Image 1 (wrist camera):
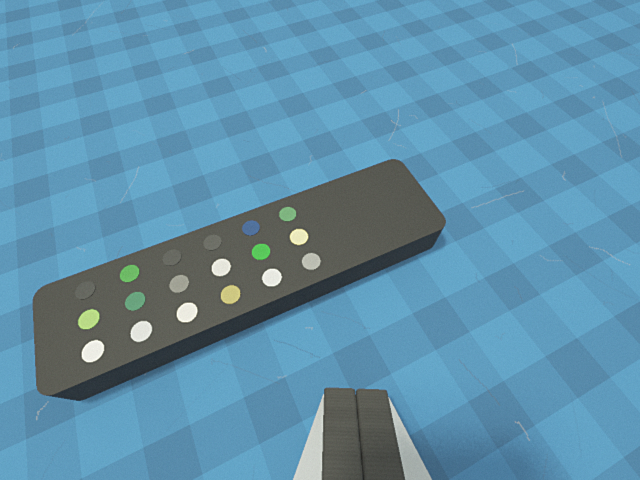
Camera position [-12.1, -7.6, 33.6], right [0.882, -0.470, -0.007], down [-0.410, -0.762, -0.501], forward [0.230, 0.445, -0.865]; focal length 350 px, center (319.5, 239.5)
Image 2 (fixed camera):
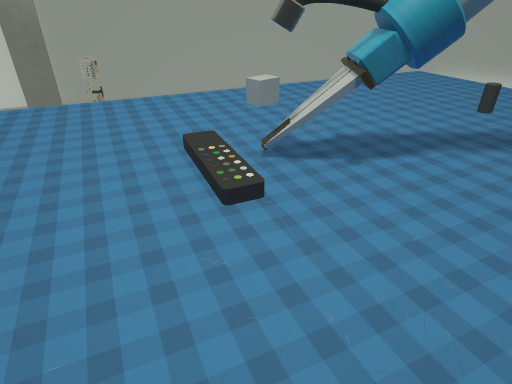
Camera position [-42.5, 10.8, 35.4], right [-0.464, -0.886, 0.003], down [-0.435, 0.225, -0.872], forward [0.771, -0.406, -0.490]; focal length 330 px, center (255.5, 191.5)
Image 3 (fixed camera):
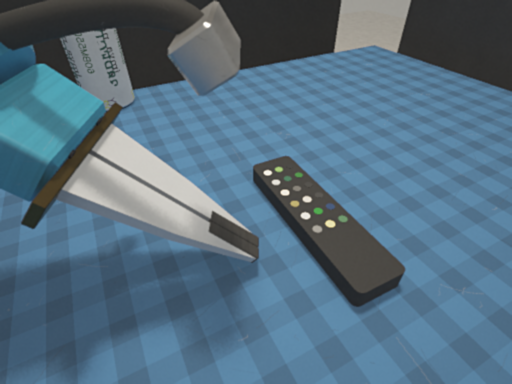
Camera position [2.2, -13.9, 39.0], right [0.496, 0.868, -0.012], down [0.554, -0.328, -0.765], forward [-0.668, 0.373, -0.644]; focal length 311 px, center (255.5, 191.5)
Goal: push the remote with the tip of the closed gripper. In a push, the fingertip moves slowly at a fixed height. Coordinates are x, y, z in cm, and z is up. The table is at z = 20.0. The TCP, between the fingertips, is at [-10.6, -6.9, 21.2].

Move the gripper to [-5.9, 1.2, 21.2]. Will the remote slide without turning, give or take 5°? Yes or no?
No

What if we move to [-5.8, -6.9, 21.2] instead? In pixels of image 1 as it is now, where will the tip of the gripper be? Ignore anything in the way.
[468, 326]
